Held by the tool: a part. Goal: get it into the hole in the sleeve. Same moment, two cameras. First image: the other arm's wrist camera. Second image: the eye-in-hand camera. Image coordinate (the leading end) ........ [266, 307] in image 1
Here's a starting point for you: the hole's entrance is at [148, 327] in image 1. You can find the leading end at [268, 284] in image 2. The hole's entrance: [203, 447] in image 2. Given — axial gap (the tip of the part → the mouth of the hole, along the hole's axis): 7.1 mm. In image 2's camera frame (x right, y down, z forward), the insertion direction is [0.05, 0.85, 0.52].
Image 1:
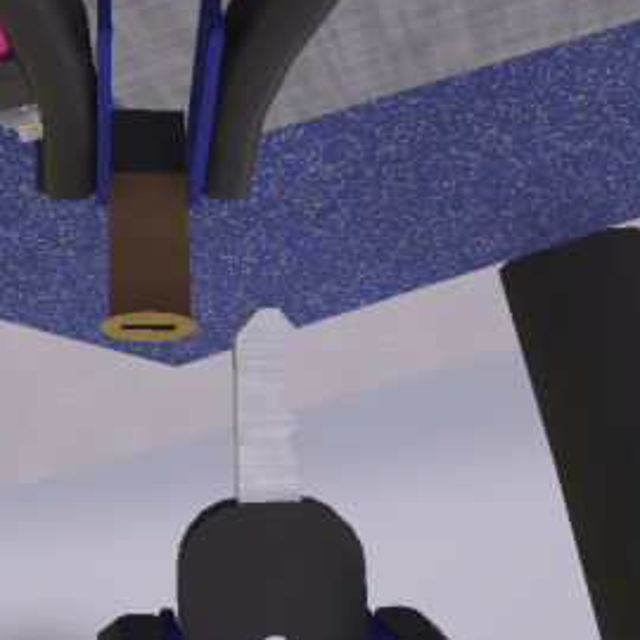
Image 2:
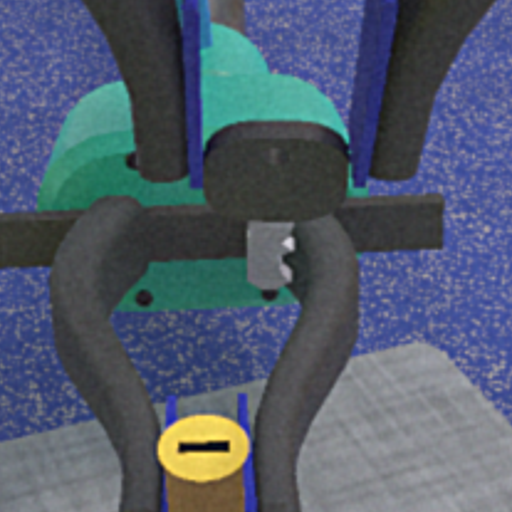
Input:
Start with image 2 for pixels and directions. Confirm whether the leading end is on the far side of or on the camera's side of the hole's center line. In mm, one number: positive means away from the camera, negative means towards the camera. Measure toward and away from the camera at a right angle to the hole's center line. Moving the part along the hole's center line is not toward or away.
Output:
29.6
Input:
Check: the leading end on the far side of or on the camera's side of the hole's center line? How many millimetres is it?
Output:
29.6 mm to the far side
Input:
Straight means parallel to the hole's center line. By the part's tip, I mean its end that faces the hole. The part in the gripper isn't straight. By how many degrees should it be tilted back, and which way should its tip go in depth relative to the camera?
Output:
24°, tip toward the camera
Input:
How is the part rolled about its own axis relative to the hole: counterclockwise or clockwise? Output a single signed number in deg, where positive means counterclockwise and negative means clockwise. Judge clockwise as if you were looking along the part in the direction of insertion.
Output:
-2
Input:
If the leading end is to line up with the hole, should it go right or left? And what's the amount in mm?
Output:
11.1 mm left
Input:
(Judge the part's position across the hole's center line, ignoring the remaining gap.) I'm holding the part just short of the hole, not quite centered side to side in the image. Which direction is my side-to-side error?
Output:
Rightward.
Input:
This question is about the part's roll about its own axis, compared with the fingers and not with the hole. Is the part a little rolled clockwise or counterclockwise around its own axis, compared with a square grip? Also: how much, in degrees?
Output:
2° clockwise
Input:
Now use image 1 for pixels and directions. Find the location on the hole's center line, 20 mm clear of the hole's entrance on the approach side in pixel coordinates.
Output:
[150, 474]
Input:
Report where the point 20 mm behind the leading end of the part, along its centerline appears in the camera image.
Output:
[269, 489]
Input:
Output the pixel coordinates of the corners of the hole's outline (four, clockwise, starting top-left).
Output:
[121, 323], [176, 324], [175, 330], [120, 329]
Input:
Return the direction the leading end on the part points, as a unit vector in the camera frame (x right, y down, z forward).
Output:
[-0.02, -1.00, 0.02]
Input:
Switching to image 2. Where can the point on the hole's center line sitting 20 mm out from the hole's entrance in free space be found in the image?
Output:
[196, 339]
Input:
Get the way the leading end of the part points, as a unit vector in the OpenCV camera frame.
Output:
[0.02, 0.57, 0.82]
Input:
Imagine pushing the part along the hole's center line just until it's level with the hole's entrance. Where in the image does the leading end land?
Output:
[269, 318]
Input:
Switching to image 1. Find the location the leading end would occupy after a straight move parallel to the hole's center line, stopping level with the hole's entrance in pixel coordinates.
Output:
[262, 248]
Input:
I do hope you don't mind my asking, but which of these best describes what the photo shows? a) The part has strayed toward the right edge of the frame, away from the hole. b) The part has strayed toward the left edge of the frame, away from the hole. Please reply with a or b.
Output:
a
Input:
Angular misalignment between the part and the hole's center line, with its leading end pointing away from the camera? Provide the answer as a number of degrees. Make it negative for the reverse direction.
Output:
-24
